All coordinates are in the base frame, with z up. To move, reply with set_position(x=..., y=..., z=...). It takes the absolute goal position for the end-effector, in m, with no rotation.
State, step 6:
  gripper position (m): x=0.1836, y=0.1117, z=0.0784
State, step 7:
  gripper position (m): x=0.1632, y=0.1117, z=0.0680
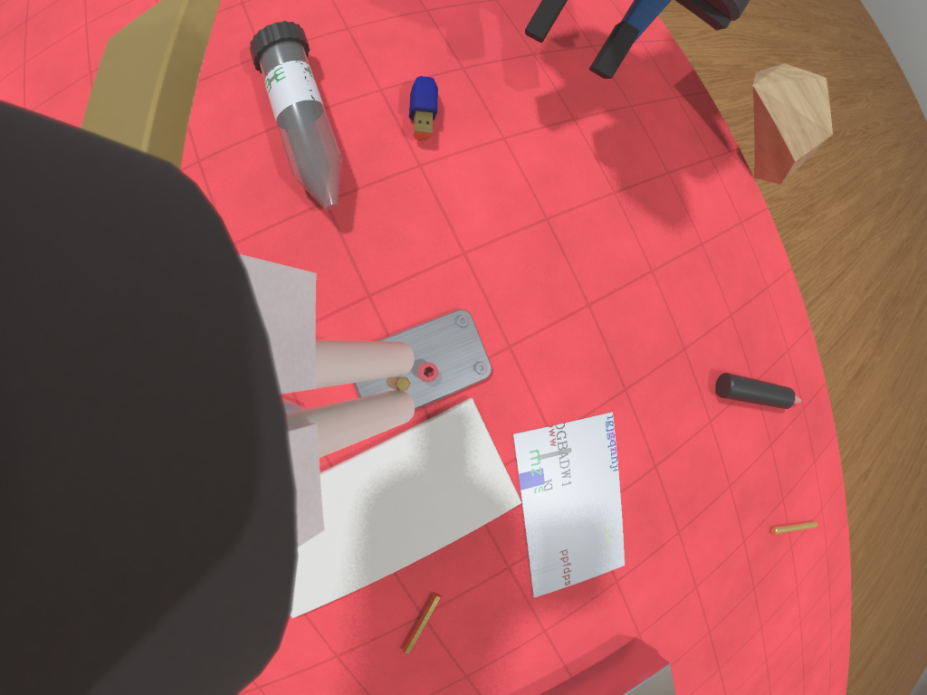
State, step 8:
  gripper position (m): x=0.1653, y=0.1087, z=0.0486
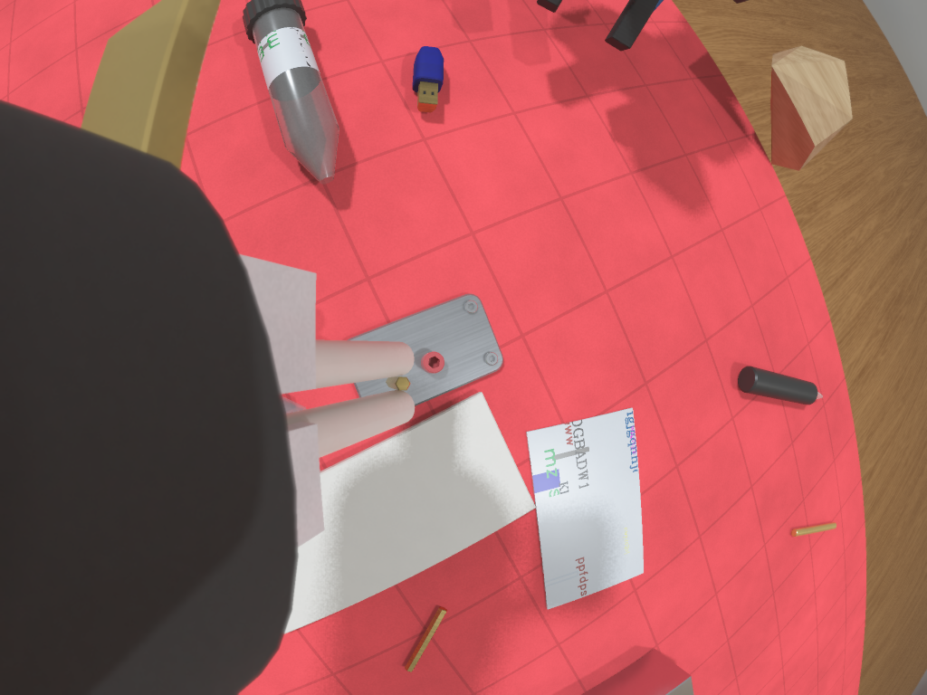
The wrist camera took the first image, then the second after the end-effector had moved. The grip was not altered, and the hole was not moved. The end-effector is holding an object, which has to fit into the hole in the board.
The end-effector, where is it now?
x=0.1653, y=0.1087, z=0.0486
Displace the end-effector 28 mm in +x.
set_position(x=0.1933, y=0.1087, z=0.0486)
